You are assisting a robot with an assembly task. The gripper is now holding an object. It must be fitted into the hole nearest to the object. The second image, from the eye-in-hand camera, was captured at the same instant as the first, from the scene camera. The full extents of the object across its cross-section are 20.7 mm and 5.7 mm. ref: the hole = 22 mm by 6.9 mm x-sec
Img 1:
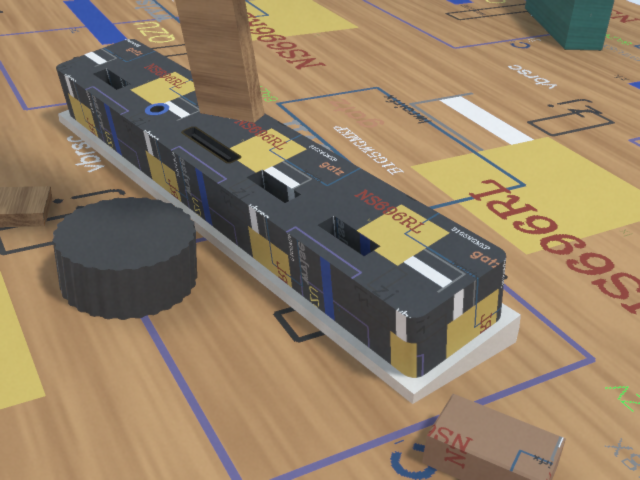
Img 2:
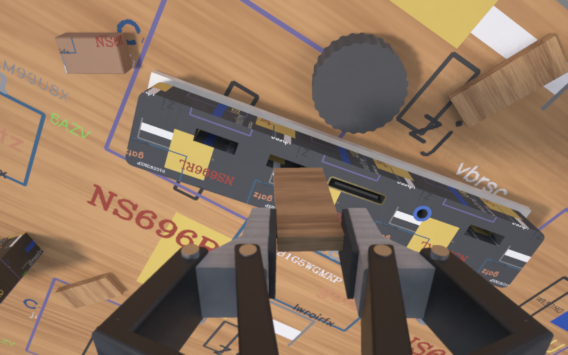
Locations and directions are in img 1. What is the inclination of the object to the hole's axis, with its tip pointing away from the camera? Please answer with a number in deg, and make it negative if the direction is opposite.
-3
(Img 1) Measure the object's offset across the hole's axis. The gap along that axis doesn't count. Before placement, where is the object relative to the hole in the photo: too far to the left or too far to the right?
It's too far to the left.
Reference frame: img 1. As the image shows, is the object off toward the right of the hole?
No
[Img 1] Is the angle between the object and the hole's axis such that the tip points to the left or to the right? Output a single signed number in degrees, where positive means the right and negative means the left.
+2
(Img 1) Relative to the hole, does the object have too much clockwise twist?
No.
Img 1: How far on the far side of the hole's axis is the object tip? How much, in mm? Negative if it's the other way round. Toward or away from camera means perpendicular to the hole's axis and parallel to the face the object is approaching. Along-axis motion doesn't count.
-5.7
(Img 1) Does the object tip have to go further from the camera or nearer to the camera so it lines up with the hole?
further
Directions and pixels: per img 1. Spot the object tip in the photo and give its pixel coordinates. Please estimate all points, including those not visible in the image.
[232, 114]
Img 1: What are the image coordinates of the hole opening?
[273, 185]
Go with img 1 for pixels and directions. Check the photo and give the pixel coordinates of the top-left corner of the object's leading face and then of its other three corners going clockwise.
[200, 113], [210, 105], [264, 114], [254, 123]
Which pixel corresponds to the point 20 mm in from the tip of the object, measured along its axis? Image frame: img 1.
[220, 52]
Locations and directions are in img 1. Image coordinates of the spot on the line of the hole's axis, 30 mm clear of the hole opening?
[262, 107]
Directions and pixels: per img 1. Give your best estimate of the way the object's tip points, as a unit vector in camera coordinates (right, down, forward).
[0.11, 0.81, 0.58]
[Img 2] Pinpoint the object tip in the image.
[297, 173]
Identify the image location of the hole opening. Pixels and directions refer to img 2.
[288, 167]
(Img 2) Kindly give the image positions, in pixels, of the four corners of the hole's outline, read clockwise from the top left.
[270, 154], [310, 168], [305, 179], [265, 165]
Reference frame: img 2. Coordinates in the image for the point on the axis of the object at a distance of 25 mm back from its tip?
[303, 202]
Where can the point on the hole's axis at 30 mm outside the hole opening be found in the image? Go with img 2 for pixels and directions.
[287, 193]
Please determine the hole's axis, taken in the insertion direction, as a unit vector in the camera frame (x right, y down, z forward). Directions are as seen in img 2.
[0.01, -0.41, 0.91]
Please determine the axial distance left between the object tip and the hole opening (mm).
32.3
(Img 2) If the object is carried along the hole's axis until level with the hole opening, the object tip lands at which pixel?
[296, 147]
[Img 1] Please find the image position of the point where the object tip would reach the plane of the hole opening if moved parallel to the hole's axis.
[245, 199]
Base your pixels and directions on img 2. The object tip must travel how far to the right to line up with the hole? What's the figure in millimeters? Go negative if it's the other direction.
-4.5
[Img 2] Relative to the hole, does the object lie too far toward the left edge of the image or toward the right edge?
It lies too far toward the right edge.
